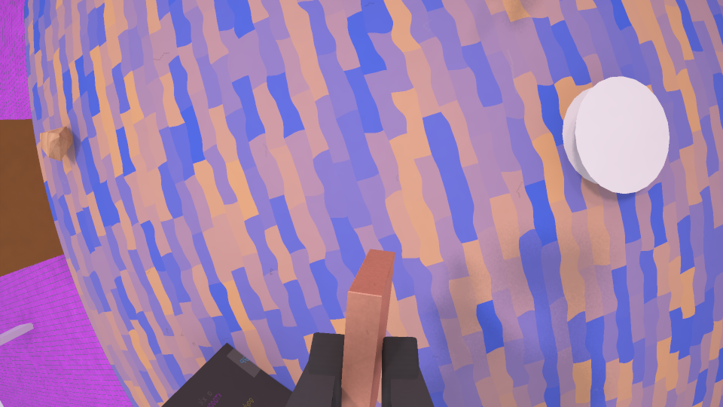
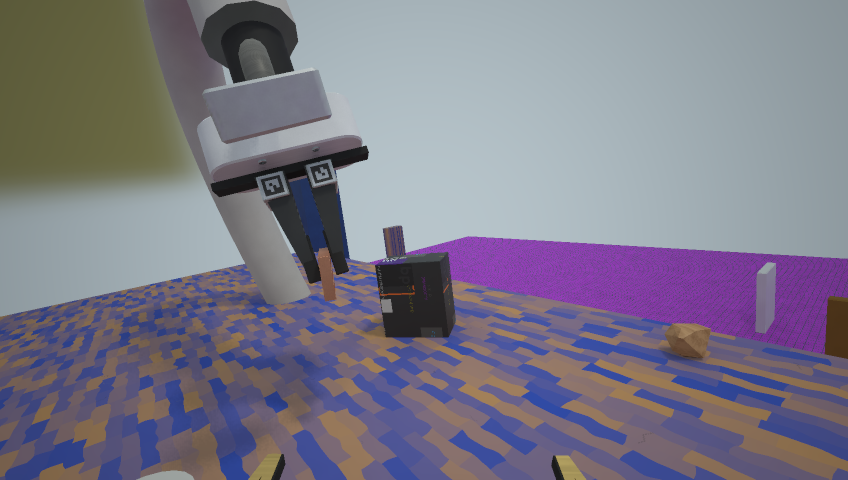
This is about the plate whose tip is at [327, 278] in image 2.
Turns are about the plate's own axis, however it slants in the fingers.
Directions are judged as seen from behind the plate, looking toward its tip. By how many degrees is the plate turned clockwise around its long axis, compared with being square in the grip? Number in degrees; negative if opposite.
-8.3

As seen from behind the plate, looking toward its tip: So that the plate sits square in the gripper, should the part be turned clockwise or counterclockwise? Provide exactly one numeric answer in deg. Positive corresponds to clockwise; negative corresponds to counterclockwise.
8.3

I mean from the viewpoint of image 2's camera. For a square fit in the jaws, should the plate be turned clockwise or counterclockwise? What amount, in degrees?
8.3 degrees counterclockwise

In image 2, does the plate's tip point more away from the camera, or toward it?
Toward

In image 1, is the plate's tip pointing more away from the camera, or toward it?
Toward

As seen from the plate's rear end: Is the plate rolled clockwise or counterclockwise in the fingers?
Counterclockwise
